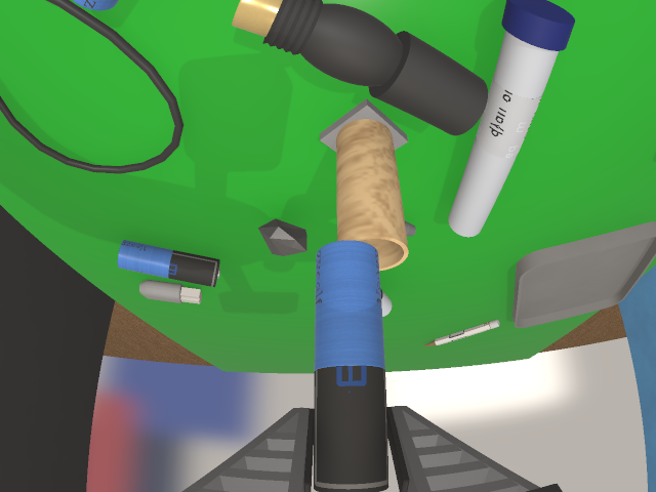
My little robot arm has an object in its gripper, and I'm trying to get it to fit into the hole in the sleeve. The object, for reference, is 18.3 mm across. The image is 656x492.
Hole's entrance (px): x=372, y=255
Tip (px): x=347, y=254
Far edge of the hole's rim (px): x=372, y=269
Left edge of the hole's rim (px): x=341, y=256
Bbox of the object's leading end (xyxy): [316, 239, 378, 268]
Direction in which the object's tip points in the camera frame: [0.00, -0.87, 0.49]
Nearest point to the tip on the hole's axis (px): x=373, y=259
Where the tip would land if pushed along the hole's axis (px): x=347, y=250

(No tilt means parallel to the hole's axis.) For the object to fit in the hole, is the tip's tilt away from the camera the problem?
No

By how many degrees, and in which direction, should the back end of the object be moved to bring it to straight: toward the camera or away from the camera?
2°, toward the camera

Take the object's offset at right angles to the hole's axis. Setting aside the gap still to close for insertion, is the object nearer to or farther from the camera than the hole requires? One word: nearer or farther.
nearer

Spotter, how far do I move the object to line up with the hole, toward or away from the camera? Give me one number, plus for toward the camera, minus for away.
-3.7 mm
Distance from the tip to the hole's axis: 8.5 mm
